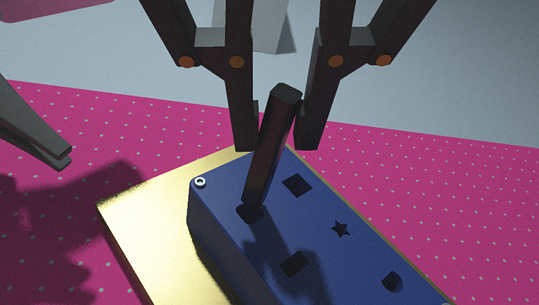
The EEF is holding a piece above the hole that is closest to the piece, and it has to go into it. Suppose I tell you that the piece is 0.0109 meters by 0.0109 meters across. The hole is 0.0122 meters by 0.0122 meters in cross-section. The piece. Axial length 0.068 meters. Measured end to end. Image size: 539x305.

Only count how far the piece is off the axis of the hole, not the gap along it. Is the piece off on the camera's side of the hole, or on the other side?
the other side
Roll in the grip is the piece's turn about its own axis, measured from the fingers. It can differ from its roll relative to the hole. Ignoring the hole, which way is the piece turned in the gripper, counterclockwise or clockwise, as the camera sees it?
It's turned clockwise in the gripper.
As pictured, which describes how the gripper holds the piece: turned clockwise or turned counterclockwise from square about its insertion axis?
It's held turned clockwise from square.
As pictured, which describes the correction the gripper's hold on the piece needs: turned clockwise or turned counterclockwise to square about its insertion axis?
It needs to be turned counterclockwise.
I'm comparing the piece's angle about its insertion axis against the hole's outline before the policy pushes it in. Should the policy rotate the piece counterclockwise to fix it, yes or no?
No.
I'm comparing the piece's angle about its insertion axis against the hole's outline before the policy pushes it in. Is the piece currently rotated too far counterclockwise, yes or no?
Yes.
